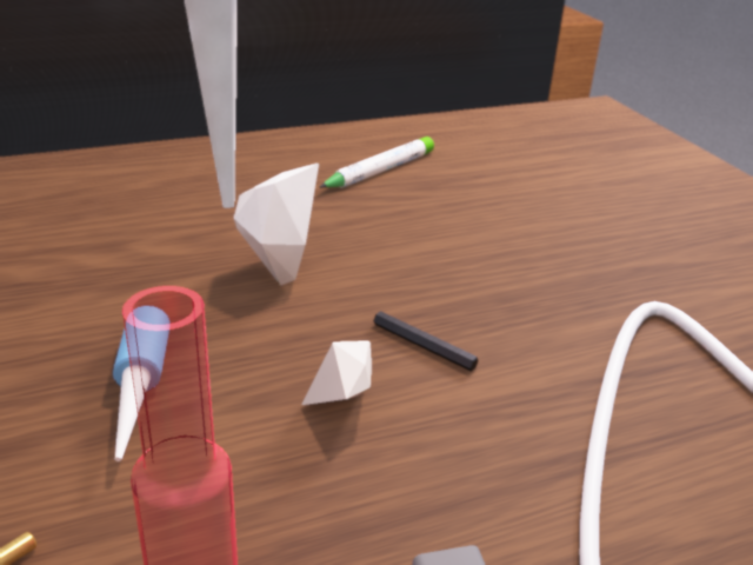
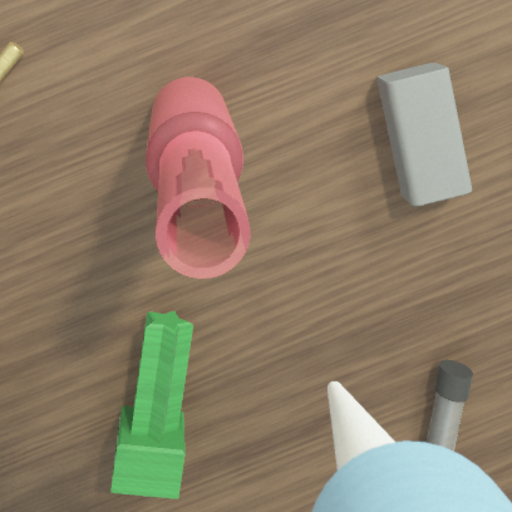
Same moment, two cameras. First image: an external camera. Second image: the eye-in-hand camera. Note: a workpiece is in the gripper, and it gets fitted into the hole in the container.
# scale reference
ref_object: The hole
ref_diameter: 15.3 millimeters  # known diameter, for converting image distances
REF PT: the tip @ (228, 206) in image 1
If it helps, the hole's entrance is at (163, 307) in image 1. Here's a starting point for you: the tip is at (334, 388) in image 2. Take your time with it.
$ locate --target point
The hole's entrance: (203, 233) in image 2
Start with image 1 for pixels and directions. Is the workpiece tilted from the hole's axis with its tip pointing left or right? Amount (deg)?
Right, 1°

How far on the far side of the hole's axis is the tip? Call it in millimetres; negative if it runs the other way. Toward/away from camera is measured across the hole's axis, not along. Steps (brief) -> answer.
Image 1: tip at (228, 206), hole at (163, 307)
Image 2: tip at (334, 388), hole at (203, 233)
Let g be the gap along the axis, d the offset away from image 1's camera, and s the offset to the right in image 1
s ≈ 16.6 mm
In image 1 it looks 19.9 mm out along the axis: 0.83 g + 0.55 d - 0.03 s = 19.9
In image 2 it looks 27.2 mm out along the axis: 0.36 g - 0.93 d - 0.11 s = 27.2
Solving: g = 36.0 mm, d = -17.3 mm
Answer: -17.3

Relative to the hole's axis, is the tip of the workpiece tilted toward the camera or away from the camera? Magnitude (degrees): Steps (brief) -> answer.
If it were straight, the workpiece would be seen about 63° from end-on
It's seen about 80° from end-on
Its rear end leans 80 - 63 = 17° away from the camera, so its tip points toward the camera
Answer: Toward, 17°
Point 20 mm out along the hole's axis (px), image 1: (155, 237)
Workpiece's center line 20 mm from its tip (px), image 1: (220, 111)
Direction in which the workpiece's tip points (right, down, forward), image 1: [0.03, 0.96, 0.28]
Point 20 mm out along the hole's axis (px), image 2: (207, 273)
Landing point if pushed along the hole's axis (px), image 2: (296, 290)
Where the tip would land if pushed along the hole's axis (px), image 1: (236, 341)

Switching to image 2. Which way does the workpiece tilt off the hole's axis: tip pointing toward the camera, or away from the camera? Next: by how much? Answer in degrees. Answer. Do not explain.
Away, 17°

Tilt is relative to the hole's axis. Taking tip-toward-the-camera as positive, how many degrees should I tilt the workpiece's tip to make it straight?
17 degrees
